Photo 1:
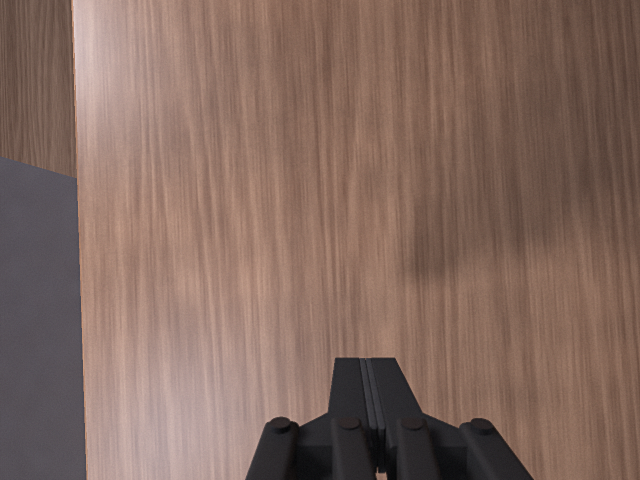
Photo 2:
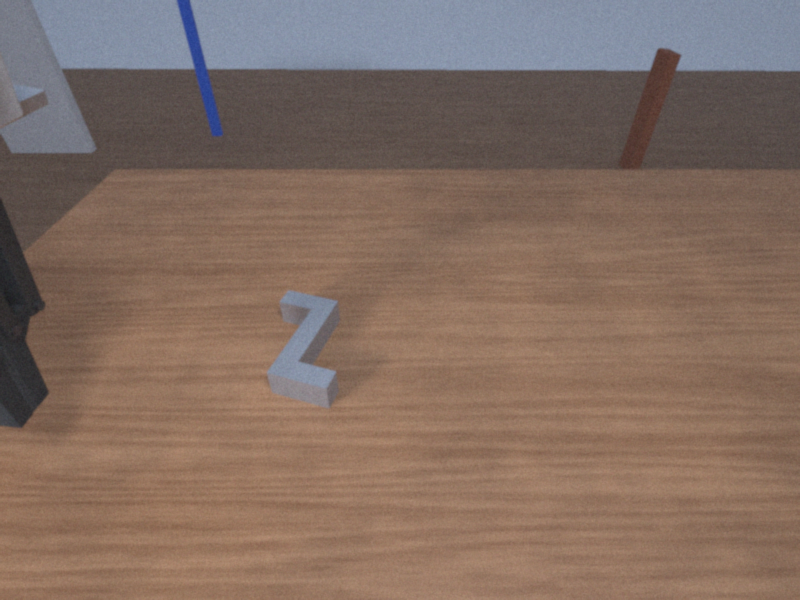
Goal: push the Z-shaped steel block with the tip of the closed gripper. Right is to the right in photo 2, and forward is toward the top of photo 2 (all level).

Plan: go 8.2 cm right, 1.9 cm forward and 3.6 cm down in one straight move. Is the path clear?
Yes.
